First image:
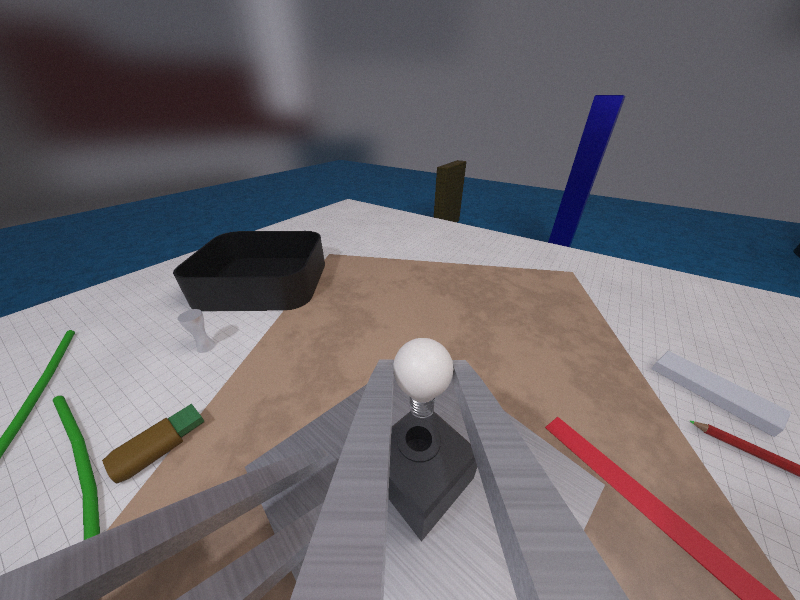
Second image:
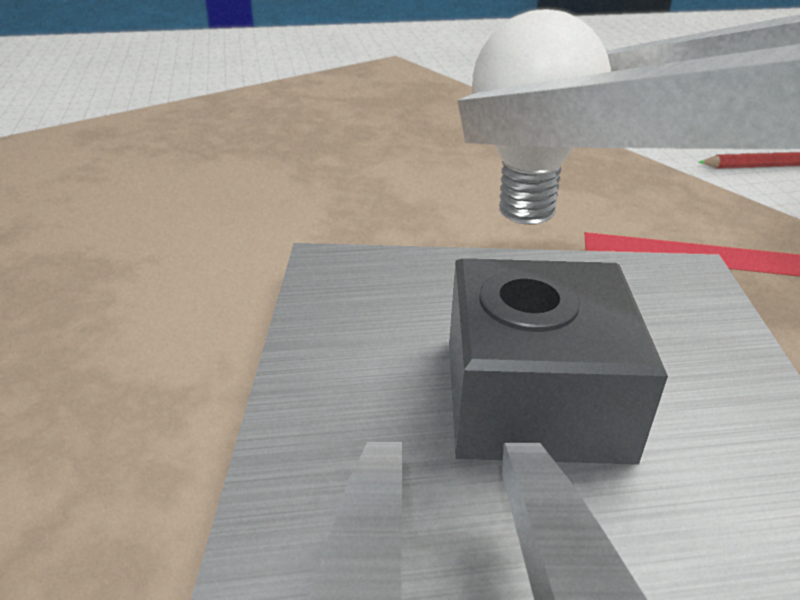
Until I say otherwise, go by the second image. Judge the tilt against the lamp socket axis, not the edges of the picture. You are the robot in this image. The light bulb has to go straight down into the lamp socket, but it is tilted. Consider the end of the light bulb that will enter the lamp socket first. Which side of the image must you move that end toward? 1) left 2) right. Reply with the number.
1
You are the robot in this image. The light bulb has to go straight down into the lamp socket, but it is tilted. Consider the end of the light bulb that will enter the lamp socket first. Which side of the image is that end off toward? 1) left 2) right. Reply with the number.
2
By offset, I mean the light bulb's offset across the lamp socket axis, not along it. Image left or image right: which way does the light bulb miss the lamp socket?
Image left
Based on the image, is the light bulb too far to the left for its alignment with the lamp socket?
Yes
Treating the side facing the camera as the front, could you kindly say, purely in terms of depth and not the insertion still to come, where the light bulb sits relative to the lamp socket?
Behind it
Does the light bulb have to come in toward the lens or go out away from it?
in
